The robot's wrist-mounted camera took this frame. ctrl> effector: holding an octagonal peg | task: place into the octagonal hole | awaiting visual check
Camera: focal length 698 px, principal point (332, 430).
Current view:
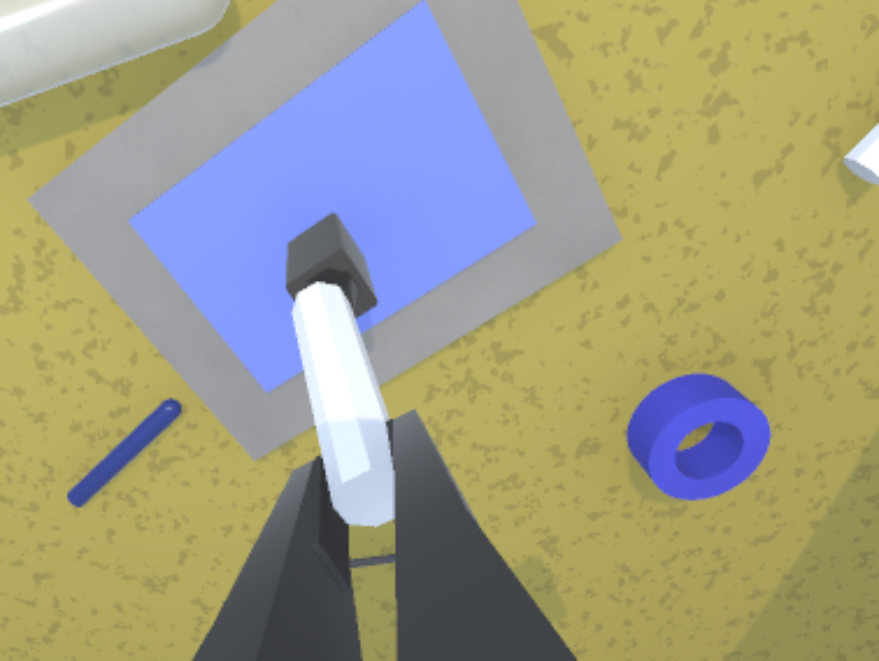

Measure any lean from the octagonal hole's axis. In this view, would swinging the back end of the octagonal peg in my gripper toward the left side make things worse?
No
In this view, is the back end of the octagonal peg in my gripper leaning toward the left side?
No
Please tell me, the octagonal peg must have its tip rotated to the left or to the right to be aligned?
To the right.
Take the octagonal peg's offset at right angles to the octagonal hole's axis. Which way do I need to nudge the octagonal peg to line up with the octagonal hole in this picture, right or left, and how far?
Right, 3.0 mm
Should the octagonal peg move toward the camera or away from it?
away
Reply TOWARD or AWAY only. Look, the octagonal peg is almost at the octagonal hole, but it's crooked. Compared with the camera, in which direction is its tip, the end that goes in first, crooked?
TOWARD
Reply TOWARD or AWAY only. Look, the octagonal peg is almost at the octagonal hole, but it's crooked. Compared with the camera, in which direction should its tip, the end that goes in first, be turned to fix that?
AWAY
